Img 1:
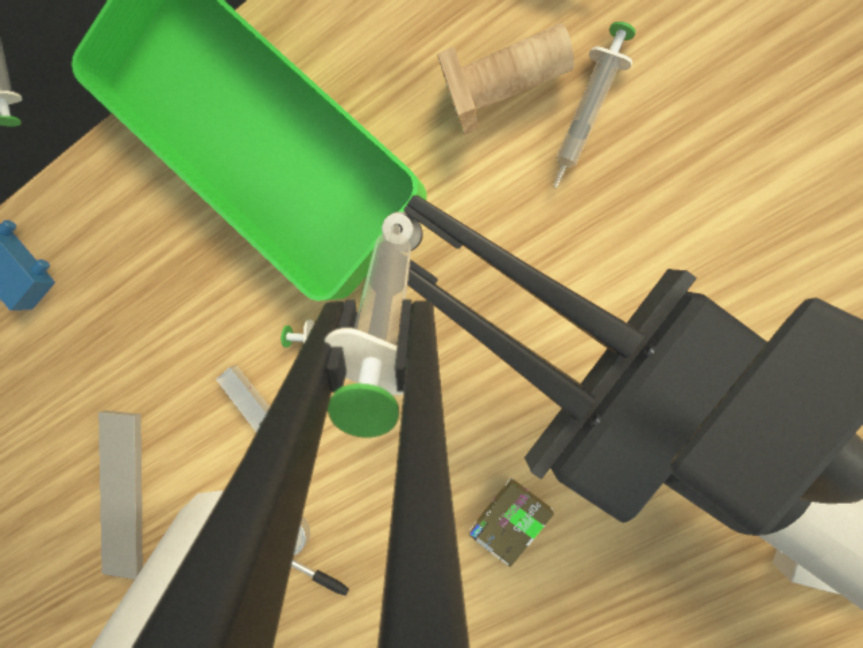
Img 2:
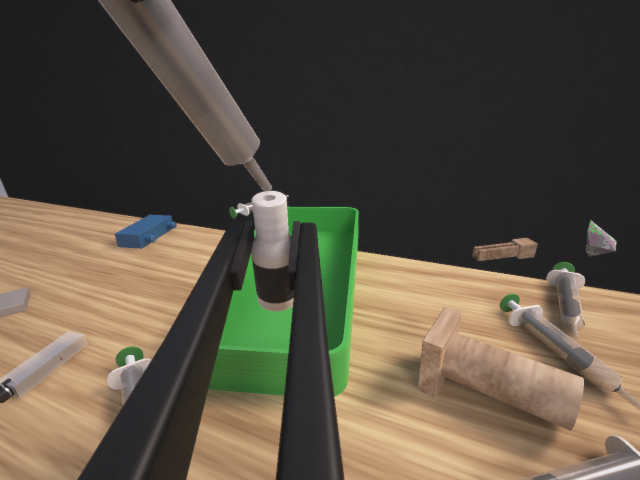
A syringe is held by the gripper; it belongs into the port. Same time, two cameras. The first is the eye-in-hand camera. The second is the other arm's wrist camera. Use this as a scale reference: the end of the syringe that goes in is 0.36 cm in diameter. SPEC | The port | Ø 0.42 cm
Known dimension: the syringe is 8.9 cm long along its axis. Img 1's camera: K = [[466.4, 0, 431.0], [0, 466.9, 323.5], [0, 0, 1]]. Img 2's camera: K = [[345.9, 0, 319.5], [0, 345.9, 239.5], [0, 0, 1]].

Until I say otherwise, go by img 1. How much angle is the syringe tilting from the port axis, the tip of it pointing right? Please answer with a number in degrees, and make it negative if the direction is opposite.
0
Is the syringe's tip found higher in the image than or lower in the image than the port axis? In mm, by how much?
0.0 mm
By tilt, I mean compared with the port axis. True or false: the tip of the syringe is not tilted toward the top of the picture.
False
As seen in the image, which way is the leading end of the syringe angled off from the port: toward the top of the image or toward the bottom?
top
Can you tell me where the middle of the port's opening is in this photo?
(397, 228)
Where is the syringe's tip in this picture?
(396, 228)
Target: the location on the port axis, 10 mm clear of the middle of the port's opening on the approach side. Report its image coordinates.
(394, 227)
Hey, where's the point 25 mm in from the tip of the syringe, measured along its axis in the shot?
(390, 261)
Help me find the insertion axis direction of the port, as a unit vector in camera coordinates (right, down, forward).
[0.02, -0.14, 0.99]
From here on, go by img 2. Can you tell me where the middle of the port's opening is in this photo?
(269, 197)
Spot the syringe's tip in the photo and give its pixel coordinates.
(268, 189)
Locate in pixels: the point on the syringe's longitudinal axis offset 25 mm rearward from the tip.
(221, 122)
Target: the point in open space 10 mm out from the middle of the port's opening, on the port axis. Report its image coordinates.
(266, 167)
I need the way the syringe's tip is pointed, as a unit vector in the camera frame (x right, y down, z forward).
[0.38, 0.59, 0.71]
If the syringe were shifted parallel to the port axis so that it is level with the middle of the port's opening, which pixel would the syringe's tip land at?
(268, 197)
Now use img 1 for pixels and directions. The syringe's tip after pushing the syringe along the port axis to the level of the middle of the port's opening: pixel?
(397, 228)
